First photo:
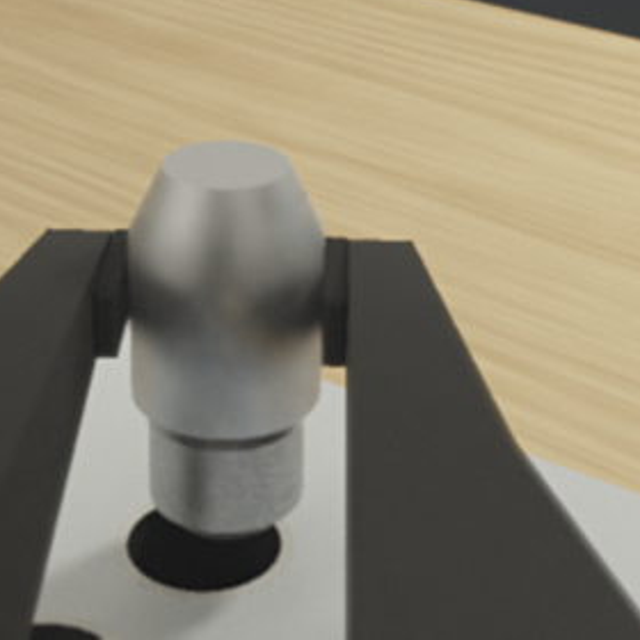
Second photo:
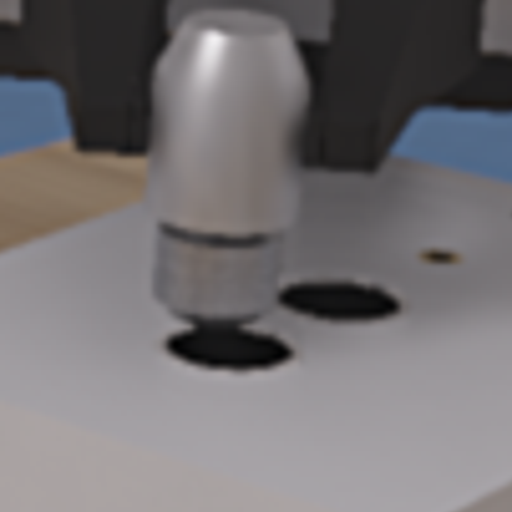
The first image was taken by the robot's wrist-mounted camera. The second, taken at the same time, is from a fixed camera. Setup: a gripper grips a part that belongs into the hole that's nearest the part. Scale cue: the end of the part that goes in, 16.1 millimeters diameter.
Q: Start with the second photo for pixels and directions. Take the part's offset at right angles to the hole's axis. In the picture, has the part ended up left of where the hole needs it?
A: Yes
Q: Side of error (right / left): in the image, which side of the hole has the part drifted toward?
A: Left
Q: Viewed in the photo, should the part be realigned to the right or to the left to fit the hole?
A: Right
